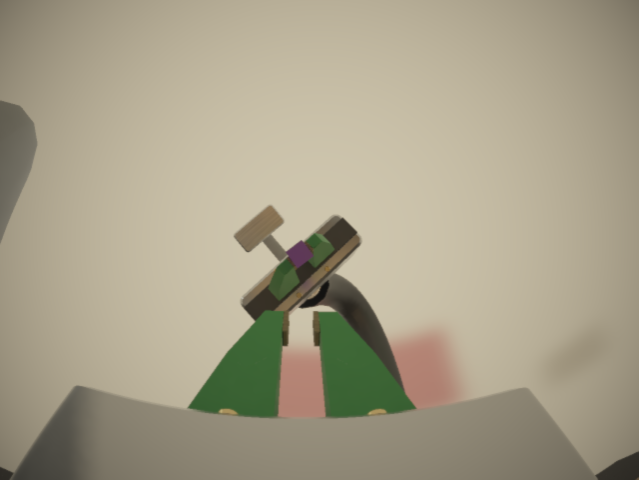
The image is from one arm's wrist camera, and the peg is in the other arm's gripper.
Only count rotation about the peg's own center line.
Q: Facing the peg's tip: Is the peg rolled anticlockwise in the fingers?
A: no
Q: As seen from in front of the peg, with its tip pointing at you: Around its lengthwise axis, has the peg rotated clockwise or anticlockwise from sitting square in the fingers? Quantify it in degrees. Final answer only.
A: 5° clockwise
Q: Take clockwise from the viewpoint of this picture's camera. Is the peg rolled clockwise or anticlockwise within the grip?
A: clockwise
